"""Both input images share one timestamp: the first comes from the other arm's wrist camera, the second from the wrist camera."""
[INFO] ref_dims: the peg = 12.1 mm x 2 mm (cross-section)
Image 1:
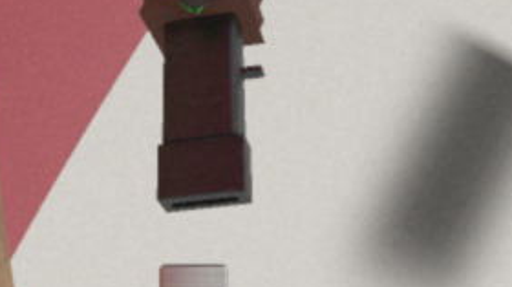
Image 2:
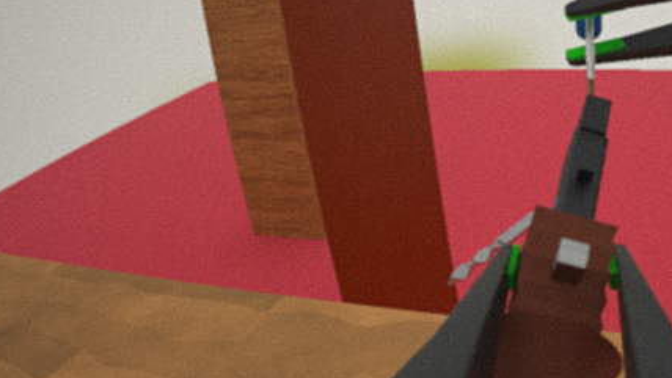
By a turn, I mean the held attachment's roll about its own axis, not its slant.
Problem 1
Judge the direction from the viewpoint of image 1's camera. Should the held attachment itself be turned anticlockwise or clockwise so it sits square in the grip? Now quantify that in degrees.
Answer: Clockwise, 14°
